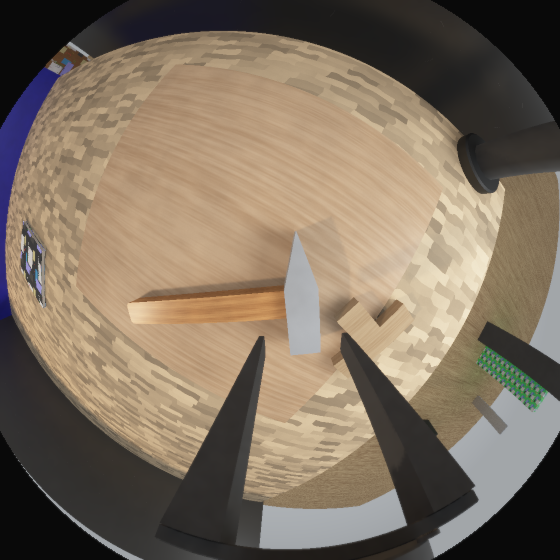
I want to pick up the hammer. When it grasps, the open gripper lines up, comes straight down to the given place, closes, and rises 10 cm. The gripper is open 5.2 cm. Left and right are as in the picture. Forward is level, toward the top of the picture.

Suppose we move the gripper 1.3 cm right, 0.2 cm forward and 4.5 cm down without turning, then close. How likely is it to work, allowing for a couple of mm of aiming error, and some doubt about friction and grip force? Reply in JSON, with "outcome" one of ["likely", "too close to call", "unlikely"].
{"outcome": "too close to call"}

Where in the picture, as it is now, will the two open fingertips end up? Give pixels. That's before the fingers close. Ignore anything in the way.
(284, 316) and (342, 314)

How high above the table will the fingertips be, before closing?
2.5 cm
